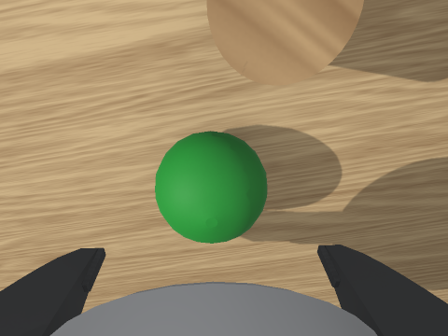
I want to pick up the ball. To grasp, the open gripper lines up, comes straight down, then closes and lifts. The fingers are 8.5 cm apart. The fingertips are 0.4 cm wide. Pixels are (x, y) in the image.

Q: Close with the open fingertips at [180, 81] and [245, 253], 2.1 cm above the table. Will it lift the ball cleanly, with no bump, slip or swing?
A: Yes
